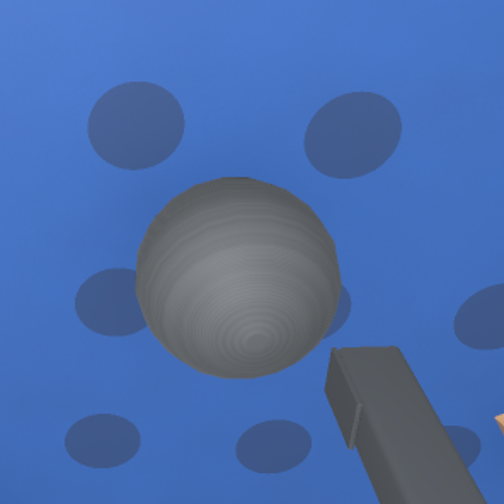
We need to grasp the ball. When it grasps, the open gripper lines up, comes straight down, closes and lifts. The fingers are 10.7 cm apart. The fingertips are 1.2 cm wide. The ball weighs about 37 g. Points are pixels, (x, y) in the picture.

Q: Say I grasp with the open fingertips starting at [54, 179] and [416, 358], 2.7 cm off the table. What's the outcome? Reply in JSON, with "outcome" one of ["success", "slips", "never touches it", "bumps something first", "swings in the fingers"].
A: {"outcome": "success"}
